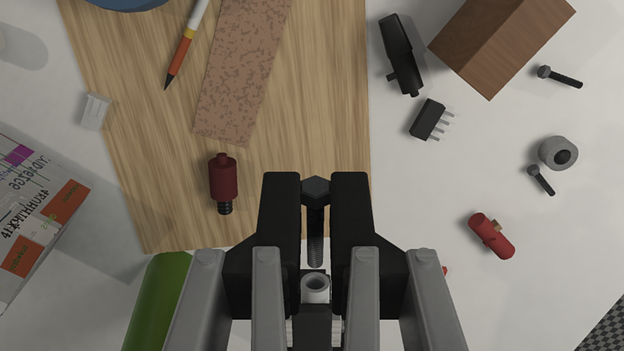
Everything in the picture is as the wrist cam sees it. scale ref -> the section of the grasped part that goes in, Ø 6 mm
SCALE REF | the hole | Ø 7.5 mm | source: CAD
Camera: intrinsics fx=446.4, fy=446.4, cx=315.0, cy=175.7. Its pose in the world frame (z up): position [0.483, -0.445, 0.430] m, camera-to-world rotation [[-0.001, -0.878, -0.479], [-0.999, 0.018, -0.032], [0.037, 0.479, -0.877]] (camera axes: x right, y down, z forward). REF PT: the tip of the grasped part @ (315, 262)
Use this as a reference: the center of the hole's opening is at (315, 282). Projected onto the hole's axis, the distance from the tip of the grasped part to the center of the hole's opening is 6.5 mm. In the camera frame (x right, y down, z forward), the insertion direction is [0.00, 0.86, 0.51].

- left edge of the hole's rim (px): (305, 282)
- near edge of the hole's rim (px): (315, 289)
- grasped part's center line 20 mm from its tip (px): (315, 225)
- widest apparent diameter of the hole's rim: 20 px
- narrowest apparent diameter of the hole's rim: 14 px
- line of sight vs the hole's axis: 46.0°
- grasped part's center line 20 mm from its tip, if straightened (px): (315, 218)
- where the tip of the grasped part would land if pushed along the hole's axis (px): (315, 275)
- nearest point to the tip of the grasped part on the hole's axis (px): (315, 268)
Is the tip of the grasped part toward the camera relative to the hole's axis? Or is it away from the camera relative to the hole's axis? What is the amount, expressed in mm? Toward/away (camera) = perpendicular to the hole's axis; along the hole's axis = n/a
3.4 mm away
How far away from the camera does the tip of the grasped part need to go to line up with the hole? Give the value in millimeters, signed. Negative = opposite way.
-3.4
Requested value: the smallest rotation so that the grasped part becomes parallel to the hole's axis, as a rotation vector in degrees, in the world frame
[0, 11, 0]
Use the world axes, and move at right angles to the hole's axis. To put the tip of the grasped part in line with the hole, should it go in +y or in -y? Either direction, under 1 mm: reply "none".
none
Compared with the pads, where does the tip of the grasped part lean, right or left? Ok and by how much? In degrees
0.2° left
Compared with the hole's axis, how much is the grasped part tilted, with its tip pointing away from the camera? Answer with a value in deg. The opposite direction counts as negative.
11.4
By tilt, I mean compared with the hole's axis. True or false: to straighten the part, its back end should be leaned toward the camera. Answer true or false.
false
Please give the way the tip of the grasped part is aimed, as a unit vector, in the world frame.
[-0.97, 0.00, -0.23]
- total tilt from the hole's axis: 11.4°
